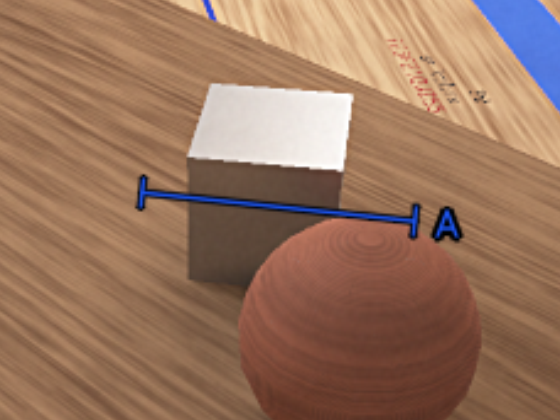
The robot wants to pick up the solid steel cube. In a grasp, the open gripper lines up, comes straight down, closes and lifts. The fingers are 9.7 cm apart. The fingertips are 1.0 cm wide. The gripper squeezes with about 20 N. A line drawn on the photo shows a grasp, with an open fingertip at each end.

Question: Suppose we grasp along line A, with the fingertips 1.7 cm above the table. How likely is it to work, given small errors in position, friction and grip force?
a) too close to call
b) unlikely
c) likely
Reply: c
